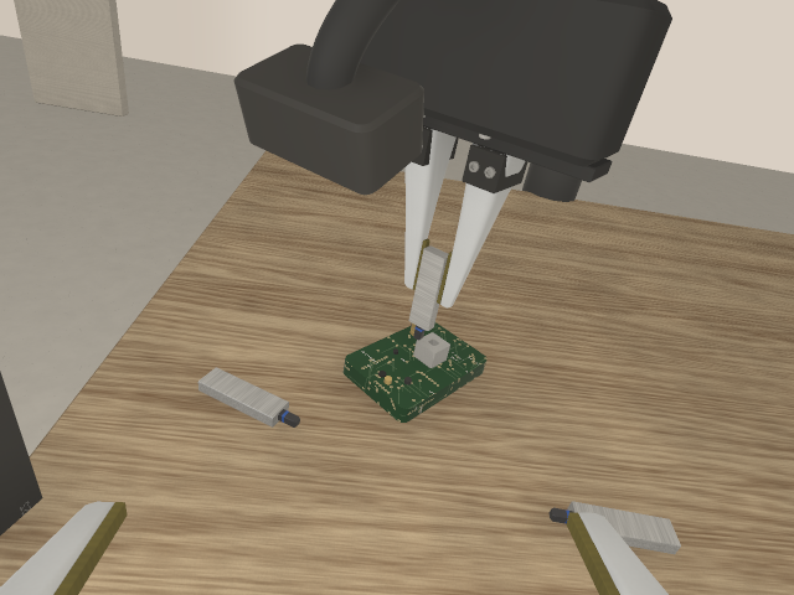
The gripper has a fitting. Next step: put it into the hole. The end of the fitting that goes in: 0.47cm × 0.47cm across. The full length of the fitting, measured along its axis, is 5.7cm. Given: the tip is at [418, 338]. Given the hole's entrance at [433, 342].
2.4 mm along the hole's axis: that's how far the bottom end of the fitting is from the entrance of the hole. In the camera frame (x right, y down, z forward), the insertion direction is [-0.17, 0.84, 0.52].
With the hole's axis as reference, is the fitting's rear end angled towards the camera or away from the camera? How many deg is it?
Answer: 1° away
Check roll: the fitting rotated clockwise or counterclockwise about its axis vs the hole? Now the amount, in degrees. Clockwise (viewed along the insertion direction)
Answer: Can't tell exactly from this view: somewhere between 11° clockwise and 52° counterclockwise. A closer look or another angle would help.
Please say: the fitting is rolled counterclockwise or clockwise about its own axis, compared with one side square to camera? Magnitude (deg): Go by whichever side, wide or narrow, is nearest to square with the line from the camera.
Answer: Can't tell exactly from this view: somewhere between 54° clockwise and 9° counterclockwise. A closer look or another angle would help.
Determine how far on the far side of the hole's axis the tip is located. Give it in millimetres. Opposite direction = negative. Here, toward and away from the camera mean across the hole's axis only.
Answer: -2.9
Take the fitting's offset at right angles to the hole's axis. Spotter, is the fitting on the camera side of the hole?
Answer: Yes
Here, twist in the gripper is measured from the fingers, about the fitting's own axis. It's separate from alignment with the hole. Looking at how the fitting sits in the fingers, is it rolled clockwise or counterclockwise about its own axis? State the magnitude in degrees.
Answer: Can't tell exactly from this view: probably between 16° clockwise and 47° counterclockwise. I'd look again from closer, or from another side.
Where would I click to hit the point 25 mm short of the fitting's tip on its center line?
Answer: [426, 302]
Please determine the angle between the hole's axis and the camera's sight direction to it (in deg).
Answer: 55
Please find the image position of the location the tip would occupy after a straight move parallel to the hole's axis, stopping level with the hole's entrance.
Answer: [417, 341]
